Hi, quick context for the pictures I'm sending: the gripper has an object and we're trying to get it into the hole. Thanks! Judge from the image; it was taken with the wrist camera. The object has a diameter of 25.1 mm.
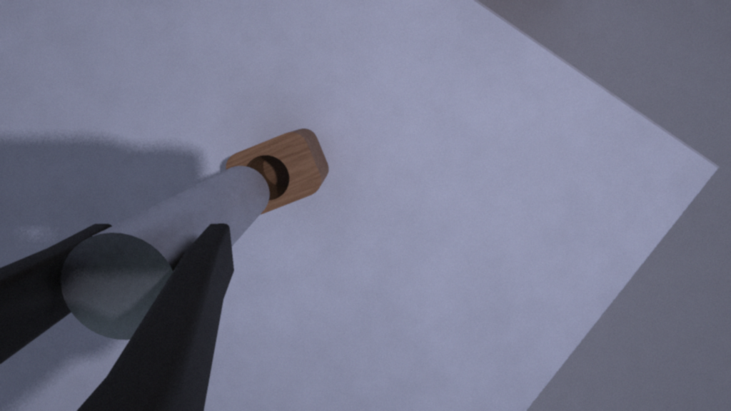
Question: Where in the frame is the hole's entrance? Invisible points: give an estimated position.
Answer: (266, 177)

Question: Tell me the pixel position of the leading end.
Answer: (241, 193)

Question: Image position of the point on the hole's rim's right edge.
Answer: (289, 178)

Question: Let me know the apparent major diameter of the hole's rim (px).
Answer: 47 px

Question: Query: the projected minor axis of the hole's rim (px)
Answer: 44 px

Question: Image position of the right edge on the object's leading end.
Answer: (269, 193)

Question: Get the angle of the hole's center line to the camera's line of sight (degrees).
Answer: 15°

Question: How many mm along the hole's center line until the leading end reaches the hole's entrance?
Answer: 53.5 mm

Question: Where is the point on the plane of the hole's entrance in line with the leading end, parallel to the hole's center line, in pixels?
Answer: (267, 176)

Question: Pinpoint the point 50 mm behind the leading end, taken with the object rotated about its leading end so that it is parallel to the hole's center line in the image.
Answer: (203, 218)

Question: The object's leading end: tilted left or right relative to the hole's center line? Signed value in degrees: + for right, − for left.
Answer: -2

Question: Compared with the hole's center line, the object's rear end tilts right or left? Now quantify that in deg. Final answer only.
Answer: Right, 2°

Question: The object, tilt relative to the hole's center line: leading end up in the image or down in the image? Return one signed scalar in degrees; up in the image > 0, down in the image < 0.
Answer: 0

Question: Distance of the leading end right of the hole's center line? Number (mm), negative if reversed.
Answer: 0.5

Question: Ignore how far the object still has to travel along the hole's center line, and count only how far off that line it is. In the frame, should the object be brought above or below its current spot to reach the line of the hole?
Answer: Below

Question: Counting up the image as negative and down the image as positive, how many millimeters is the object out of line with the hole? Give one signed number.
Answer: -1.0 mm
